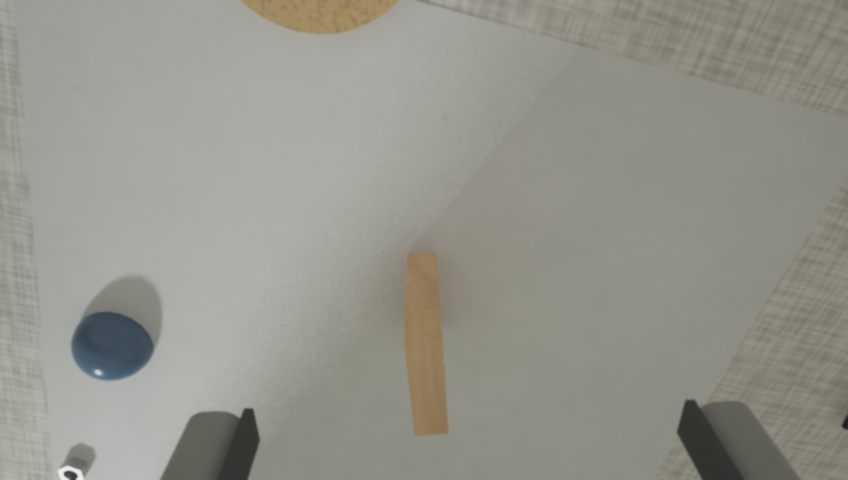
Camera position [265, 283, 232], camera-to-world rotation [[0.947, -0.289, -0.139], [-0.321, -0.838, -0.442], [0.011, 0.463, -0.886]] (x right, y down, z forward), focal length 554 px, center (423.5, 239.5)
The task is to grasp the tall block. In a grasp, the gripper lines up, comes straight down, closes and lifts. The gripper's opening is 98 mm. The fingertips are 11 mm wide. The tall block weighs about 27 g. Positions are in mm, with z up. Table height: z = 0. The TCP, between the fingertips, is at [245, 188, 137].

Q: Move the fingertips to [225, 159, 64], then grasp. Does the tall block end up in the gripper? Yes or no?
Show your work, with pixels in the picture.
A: Open fingertips: [296, 342] and [556, 337]
Their height above the table: 64 mm
Way in: clear.
The fingers overlap it by 4 mm from their tips.
Width at the pads: 14 mm
Once gripped, the pads press on it head-on.
Weight: about 27 g
Center of mass: [426, 336], 21 mm horizontally from the middle of where it's gripped
The pads can hold that.
Answer: Yes
